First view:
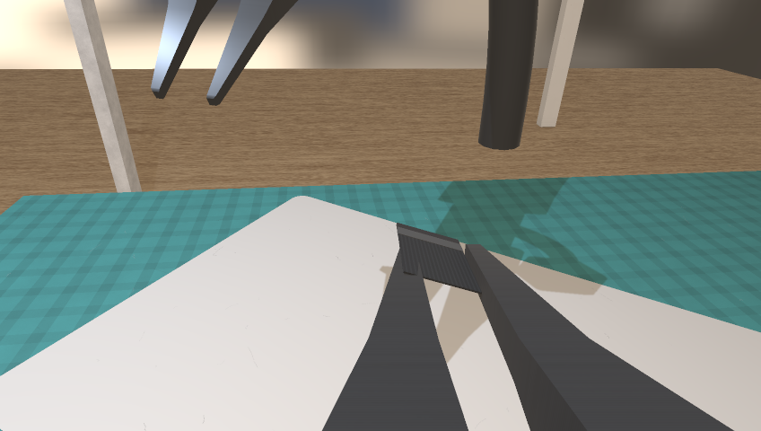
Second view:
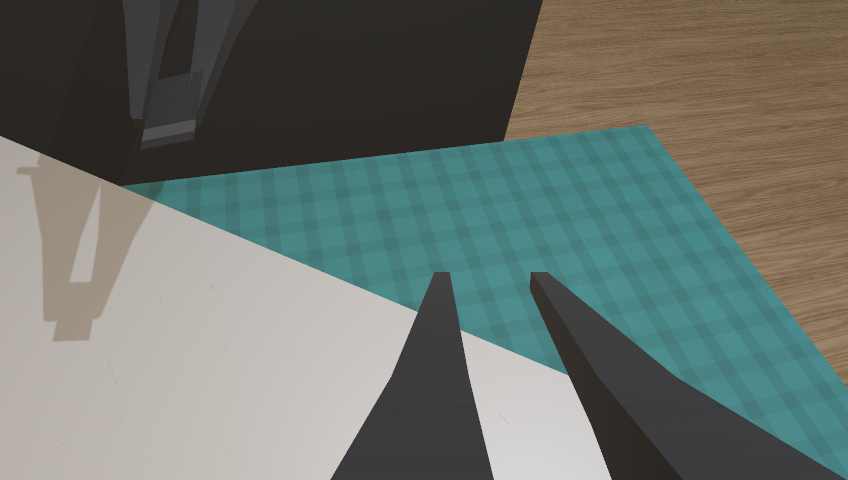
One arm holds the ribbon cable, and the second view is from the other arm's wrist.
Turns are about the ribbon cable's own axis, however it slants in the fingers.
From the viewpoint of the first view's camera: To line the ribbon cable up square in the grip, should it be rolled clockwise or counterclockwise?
counterclockwise
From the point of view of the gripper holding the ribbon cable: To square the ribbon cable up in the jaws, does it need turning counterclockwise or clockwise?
counterclockwise
